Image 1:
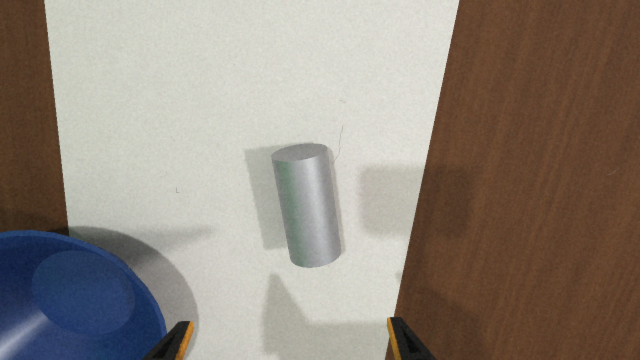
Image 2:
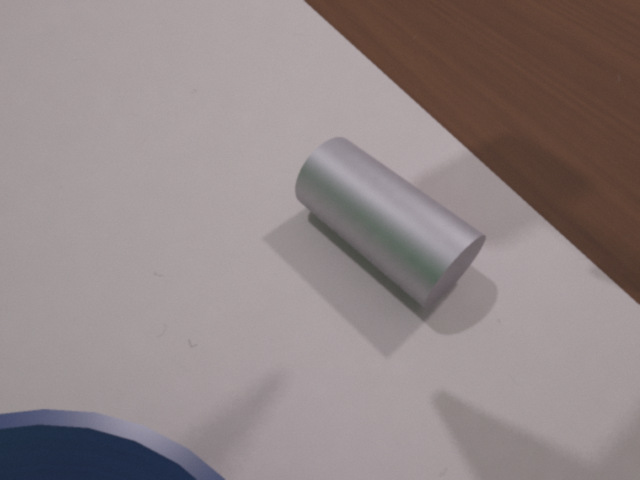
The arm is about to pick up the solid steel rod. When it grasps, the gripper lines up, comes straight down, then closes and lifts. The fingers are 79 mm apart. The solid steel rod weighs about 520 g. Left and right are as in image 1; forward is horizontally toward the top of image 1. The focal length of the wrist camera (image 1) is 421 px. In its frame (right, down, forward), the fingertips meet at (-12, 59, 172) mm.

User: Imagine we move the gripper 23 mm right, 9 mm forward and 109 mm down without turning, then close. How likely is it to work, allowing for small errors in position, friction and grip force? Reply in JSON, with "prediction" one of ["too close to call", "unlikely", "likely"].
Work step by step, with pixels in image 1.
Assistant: Open fingertips: (272, 199) and (394, 197)
Their height above the table: 12 mm
Way in: clear.
The fingers overlap it by 23 mm from their tips.
Width at the pads: 34 mm
Once gripped, the pads press on it about 5° from head-on.
Weight: about 520 g
Center of mass: (307, 204), 2 mm horizontally from the middle of where it's gripped
The pads can hold that.
Answer: {"prediction": "likely"}

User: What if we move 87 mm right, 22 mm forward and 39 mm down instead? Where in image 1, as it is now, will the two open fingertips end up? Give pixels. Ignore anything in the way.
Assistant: (392, 230) and (554, 228)

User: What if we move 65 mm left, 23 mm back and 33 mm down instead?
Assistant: (84, 320) and (243, 316)

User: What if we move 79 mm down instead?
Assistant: (228, 233) and (363, 231)
